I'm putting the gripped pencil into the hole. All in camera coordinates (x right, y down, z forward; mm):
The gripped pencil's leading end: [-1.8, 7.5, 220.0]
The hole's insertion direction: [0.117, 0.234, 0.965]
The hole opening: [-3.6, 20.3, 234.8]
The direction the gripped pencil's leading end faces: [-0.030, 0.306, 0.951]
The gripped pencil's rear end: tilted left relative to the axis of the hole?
no
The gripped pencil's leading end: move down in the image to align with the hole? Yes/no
yes
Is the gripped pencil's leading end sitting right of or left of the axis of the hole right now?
right
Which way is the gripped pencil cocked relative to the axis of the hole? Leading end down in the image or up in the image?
down
